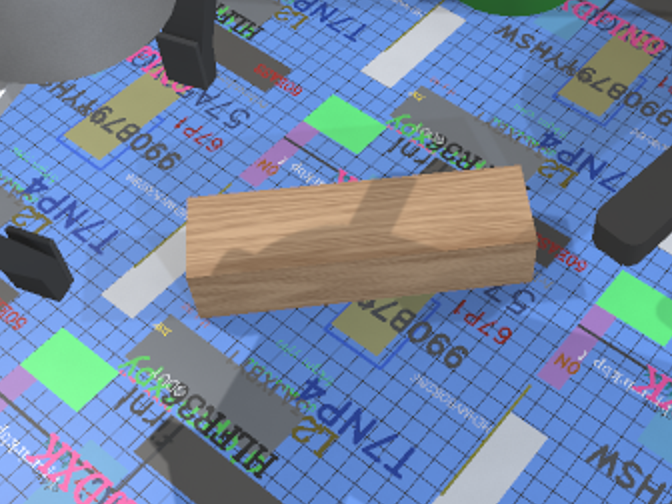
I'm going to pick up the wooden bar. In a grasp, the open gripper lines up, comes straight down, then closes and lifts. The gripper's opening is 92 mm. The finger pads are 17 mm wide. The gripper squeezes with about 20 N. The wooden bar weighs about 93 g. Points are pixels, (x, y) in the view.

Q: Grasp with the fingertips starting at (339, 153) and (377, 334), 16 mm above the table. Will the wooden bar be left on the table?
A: No
